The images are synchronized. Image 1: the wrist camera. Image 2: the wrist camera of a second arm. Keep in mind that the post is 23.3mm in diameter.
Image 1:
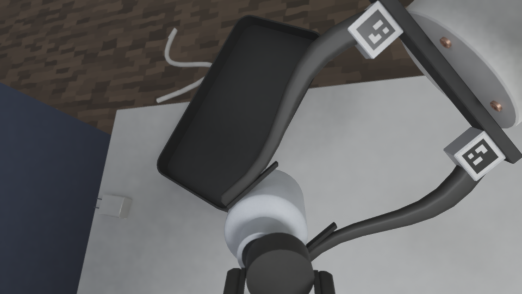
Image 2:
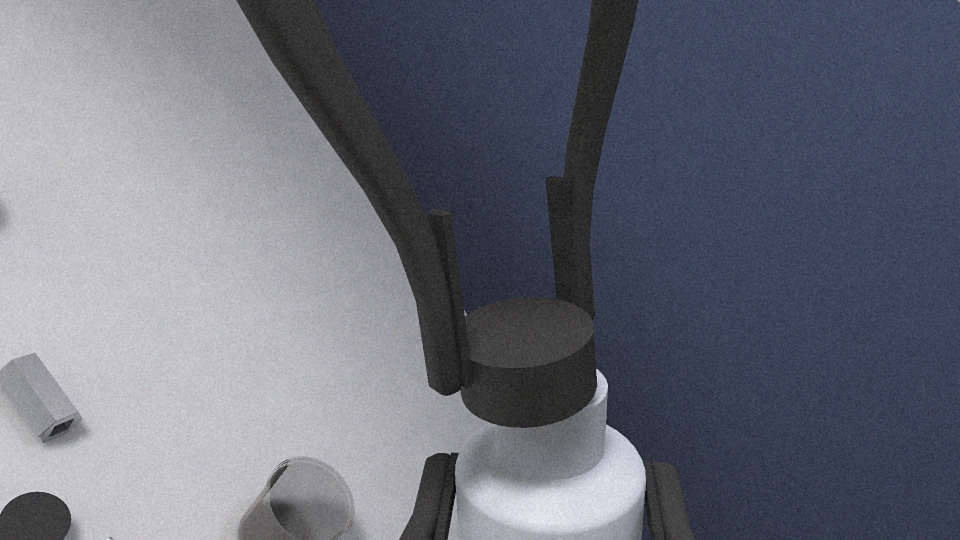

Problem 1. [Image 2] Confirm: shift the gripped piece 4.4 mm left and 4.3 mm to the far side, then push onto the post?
Not yet. That move goes the wrong way. Tilt the gripped piece's back end 5.0 degrees right and 2.2 degrees to the far side, pivoting on its leading end. Move the gripped piece 4.4 mm right and 4.3 mm to the far side. Then push it straight on.
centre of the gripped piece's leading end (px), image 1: (277, 260)
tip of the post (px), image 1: (263, 257)
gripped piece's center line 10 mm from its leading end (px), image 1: (279, 274)
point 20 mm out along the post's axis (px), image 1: (261, 286)
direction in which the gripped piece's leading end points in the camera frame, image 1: [-0.03, -0.30, 0.95]
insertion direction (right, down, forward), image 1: [0.06, -0.27, 0.96]
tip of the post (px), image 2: (550, 381)
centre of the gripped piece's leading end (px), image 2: (528, 386)
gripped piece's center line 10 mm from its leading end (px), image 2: (523, 343)
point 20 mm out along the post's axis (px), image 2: (551, 292)
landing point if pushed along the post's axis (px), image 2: (528, 392)
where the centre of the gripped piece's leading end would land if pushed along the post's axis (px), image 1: (277, 258)
